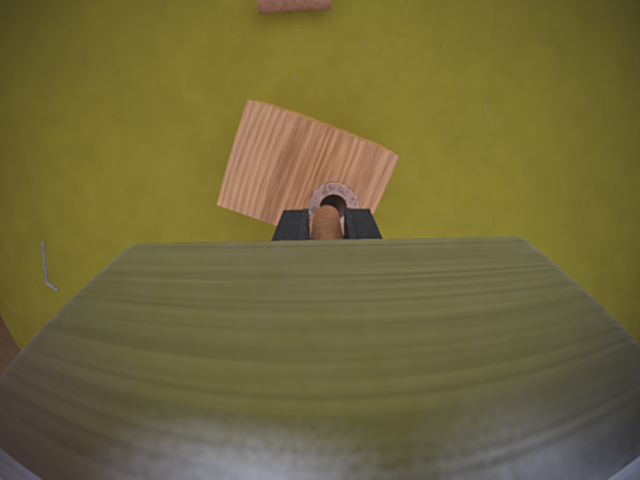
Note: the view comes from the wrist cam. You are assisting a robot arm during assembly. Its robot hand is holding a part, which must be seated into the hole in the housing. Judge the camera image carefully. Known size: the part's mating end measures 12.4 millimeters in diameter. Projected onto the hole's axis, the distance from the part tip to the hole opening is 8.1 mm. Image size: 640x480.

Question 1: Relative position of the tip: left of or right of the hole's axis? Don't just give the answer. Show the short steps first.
Tip at (326, 217), hole at (333, 207)
Gap along the axis ≈ 8.1 mm
Pushed straight in, it lands at (326, 211)
Its miss has a component of 7.1 px left
Scale that way ≈ 2.12 px/mm
Offset = 7.1 / 2.12 = 3.3 mm
Final answer: Left
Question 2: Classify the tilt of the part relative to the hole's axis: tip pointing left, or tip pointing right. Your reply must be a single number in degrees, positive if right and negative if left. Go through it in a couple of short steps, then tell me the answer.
Tip at (326, 217)
20 mm back along its center line: (326, 235)
If it were straight, that would be at (326, 235)
The difference has a component of 0.0 px left
At about 2.6 px/mm, that's 0.0 / 2.6 = 0.0 mm
Its back end leans asin(0.0 / 20) = 0° that way
Final answer: 0
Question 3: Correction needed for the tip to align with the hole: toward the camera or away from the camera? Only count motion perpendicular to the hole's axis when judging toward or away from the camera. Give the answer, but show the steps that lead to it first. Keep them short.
Tip at (326, 217), hole at (333, 207)
Gap along the axis ≈ 8.1 mm
Pushed straight in, it lands at (326, 211)
Its miss has a component of 3.7 px away from the camera
Scale that way ≈ 2.01 px/mm
Offset = 3.7 / 2.01 = 1.8 mm
Final answer: Toward
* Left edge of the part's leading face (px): (313, 218)
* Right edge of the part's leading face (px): (339, 216)
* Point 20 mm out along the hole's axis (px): (334, 222)
